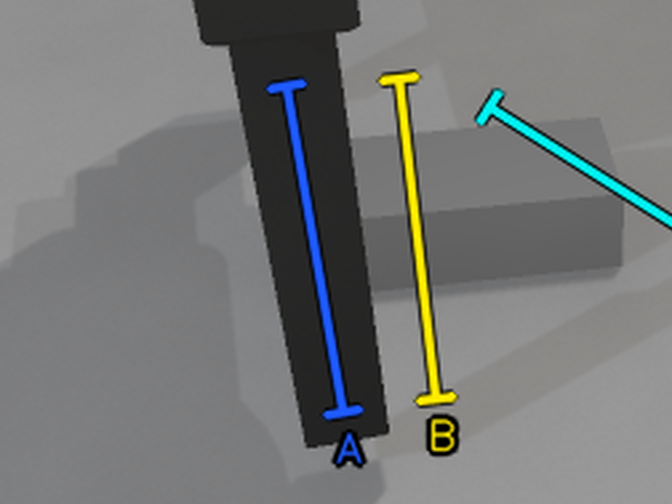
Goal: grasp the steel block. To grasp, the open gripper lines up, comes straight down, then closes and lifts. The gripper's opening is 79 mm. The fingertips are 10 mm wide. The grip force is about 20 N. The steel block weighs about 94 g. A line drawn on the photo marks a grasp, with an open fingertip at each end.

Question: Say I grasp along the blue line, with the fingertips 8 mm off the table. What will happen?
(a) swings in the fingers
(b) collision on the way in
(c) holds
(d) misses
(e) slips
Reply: c
